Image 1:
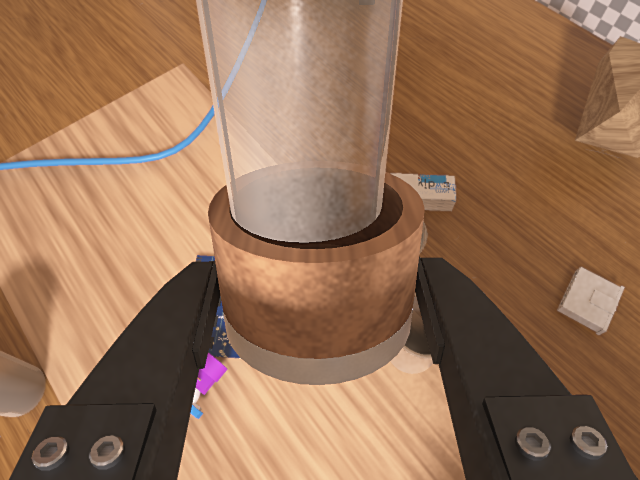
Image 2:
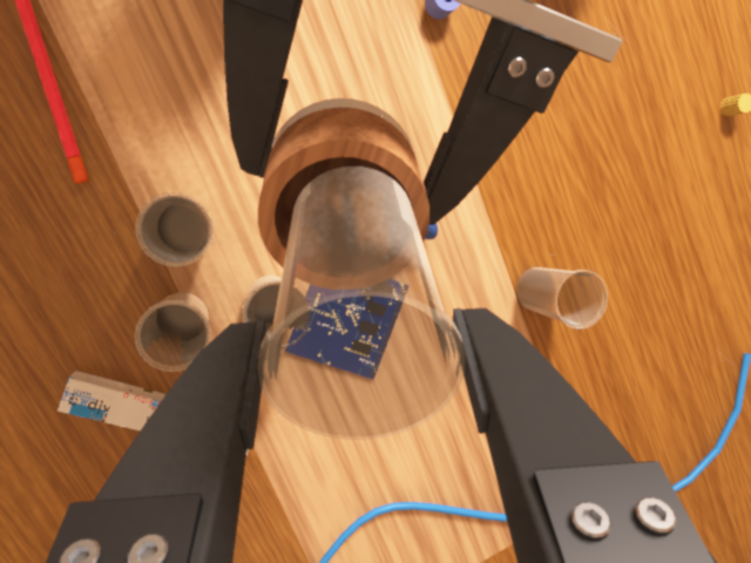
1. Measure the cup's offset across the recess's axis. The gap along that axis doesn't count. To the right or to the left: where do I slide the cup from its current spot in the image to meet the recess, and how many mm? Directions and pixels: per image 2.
To the left, 2.2 mm
